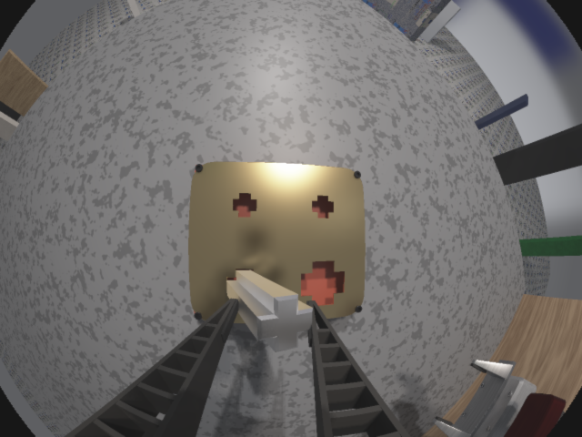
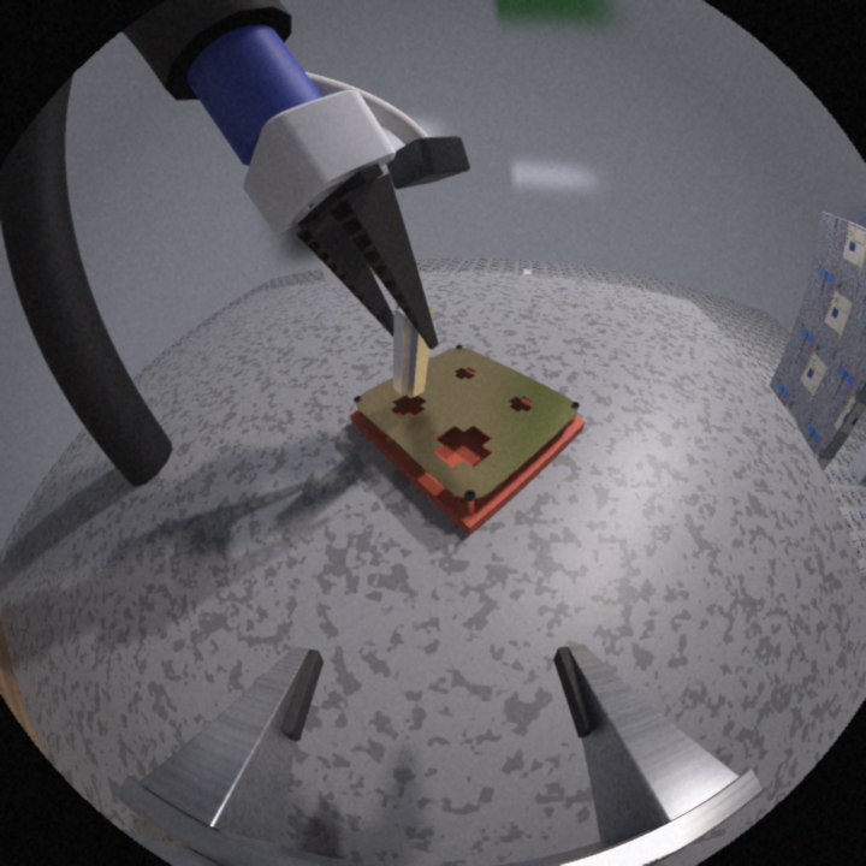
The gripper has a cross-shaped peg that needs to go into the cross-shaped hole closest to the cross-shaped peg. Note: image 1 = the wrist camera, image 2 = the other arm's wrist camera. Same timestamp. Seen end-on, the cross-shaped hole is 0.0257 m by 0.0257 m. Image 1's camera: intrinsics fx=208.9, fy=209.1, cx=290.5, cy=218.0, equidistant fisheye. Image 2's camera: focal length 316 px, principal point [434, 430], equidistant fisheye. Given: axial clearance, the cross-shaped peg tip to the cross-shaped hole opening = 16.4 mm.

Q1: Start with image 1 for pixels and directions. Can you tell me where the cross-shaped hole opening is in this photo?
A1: [244, 286]
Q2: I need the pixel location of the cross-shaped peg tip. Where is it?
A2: [243, 286]
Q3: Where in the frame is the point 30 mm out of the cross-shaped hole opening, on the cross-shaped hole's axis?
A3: [242, 297]
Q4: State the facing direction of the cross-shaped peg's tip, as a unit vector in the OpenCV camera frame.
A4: [-0.44, 0.09, 0.89]
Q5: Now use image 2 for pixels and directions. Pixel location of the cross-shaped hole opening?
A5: [408, 405]
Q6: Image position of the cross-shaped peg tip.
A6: [409, 385]
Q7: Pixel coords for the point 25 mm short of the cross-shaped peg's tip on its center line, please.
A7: [410, 361]
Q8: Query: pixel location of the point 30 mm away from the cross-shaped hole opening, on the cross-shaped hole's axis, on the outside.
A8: [402, 372]
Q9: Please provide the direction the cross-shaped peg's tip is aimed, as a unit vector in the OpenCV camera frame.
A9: [-0.10, 0.56, 0.82]
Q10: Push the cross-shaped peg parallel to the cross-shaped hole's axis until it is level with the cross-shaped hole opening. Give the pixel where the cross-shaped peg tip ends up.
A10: [412, 403]
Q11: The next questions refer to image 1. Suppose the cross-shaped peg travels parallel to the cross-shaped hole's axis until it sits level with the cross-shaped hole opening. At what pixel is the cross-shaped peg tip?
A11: [244, 281]
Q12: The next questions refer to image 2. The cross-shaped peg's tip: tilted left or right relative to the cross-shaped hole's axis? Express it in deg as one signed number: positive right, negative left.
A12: -9
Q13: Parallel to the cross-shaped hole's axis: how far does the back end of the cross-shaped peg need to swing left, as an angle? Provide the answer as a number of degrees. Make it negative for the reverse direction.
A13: 9
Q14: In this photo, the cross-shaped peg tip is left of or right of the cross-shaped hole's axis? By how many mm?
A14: 3 mm right
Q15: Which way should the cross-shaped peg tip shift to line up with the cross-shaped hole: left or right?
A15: left
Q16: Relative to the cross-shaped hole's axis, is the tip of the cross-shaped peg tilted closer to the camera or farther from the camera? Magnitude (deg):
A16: 14° farther
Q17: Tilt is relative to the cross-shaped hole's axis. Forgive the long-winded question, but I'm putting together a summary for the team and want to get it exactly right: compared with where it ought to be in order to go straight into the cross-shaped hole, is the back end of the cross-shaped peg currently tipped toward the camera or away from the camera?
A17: Toward
